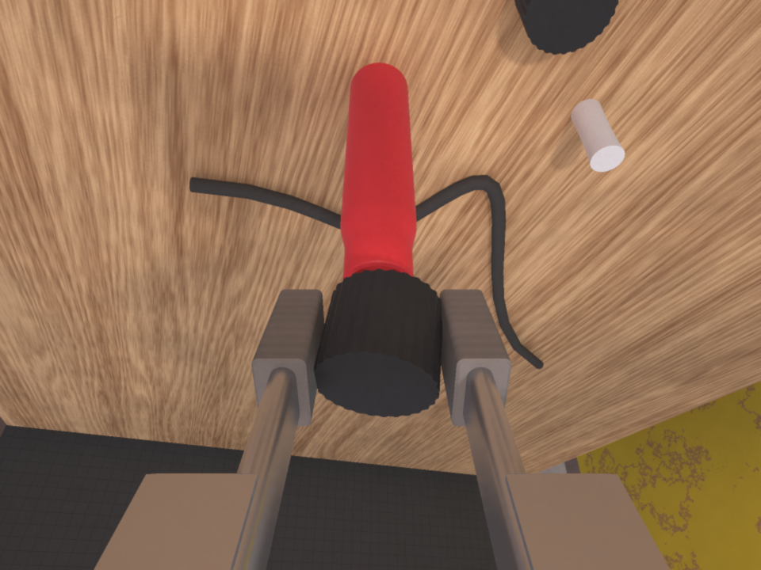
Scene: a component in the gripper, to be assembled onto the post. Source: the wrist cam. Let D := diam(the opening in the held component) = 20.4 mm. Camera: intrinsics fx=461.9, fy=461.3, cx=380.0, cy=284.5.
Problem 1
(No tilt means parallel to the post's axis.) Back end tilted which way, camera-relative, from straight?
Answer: Toward the camera.
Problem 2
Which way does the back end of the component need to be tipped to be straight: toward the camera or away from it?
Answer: The back end needs to be tipped away from the camera.
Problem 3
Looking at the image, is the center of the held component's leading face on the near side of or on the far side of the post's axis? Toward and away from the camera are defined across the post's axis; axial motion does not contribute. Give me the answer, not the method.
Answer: Near side
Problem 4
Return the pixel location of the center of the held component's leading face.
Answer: [386, 307]
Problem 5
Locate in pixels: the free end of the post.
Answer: [378, 284]
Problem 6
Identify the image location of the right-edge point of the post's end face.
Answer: [414, 284]
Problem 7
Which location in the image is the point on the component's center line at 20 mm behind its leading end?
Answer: [375, 382]
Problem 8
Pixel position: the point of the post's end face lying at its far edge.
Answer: [378, 304]
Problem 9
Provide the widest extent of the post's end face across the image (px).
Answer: 71 px
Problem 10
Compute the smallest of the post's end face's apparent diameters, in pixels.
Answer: 42 px
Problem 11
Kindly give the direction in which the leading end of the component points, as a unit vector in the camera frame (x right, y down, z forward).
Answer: [0.12, -0.75, 0.65]
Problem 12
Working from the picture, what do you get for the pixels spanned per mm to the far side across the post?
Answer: 2.3
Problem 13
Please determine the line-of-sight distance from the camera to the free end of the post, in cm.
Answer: 12.3 cm
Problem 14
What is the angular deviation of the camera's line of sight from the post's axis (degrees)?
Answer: 53 degrees
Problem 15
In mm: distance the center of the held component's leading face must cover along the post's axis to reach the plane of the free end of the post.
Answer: 13 mm
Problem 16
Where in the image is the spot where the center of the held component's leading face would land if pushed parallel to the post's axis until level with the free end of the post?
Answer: [386, 264]
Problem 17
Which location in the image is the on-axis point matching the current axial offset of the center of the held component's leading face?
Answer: [378, 325]
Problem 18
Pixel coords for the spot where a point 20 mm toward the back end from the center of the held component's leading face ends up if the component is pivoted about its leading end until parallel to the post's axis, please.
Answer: [387, 387]
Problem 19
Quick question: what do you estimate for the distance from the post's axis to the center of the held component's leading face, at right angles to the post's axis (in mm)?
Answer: 8 mm
